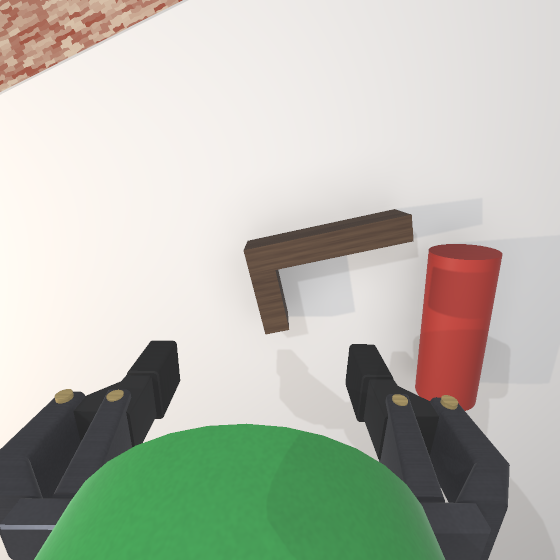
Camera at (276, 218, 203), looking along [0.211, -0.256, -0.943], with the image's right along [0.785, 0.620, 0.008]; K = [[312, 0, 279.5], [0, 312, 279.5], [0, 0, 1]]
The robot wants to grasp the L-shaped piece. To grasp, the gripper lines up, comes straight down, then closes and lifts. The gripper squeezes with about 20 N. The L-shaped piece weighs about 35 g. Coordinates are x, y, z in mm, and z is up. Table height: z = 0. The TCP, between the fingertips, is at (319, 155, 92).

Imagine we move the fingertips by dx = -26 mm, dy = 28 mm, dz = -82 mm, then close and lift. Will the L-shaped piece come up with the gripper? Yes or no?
No

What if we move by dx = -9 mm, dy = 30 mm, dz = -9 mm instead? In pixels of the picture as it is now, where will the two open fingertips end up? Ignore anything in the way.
(206, 288) and (376, 291)

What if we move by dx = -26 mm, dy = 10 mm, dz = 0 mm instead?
(136, 309) and (316, 312)
